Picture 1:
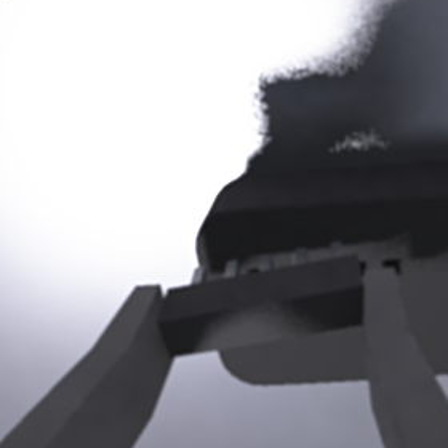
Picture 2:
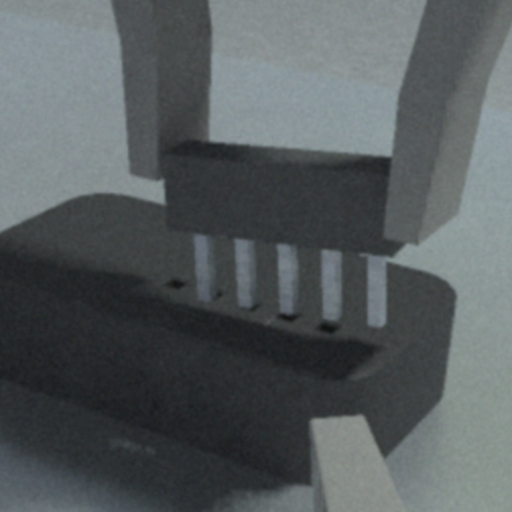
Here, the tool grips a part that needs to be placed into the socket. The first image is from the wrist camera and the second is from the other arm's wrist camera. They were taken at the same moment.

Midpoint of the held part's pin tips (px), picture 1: (267, 259)
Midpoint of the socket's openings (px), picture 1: (324, 272)
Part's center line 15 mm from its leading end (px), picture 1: (265, 292)
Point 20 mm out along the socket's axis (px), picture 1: (318, 318)
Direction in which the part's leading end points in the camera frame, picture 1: [-0.11, -0.43, 0.89]
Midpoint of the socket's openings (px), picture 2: (248, 303)
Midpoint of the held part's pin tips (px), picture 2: (289, 310)
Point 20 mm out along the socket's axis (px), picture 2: (253, 200)
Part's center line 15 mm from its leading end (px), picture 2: (286, 228)
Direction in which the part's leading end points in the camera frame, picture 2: [0.06, 0.90, 0.43]
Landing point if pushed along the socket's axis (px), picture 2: (287, 334)
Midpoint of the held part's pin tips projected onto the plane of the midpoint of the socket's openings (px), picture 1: (270, 249)
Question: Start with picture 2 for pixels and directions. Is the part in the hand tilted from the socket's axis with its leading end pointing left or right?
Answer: Right
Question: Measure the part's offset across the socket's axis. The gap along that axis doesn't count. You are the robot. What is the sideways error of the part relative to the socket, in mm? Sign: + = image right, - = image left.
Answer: +7.4 mm
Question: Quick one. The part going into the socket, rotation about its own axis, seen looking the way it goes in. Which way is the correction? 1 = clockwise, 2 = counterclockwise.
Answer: 1
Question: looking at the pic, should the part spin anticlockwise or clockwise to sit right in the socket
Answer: clockwise
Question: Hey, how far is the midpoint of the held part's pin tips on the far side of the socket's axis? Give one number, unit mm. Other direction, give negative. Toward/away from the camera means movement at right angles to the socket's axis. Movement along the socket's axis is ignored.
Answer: -11.7
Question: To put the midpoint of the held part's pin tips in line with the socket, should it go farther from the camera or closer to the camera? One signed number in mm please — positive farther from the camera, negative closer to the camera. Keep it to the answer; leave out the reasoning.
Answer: 11.7
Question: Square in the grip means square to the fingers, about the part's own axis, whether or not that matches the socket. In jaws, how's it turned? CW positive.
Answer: -4°
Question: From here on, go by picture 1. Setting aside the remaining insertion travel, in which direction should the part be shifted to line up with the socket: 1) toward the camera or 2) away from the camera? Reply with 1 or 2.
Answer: 2
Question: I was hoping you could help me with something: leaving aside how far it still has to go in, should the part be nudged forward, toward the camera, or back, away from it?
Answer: back
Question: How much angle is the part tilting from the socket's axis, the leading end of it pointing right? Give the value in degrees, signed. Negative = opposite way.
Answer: -5
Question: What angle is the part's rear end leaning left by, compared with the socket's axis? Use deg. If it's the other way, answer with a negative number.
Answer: -5
